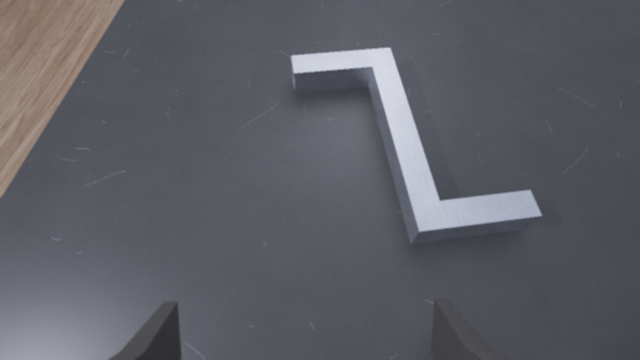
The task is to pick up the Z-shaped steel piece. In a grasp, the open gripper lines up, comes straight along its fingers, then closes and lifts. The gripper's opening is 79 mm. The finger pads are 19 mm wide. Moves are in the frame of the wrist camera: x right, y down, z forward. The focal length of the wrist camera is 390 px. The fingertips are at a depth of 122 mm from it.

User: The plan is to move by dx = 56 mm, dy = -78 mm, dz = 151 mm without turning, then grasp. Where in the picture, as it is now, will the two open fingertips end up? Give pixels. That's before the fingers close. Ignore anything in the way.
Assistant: [338, 134] and [450, 134]

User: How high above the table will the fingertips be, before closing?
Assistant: 11 mm

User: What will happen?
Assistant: It's held firmly, and lifts cleanly.

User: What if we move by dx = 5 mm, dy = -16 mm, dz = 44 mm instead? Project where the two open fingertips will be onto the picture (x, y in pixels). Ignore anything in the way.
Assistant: [229, 253] and [414, 251]

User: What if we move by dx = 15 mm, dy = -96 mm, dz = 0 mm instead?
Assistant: [227, 19] and [478, 22]

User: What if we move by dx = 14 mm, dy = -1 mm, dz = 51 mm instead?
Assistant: [252, 282] and [429, 280]

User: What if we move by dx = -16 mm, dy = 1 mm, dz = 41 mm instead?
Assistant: [176, 293] and [366, 291]

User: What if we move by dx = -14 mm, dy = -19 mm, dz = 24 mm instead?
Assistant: [166, 253] and [378, 252]

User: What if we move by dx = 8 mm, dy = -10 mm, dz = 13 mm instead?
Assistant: [215, 286] and [443, 283]

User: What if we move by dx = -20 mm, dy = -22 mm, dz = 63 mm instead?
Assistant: [185, 232] and [352, 231]

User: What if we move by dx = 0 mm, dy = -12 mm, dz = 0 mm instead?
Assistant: [179, 289] and [432, 287]
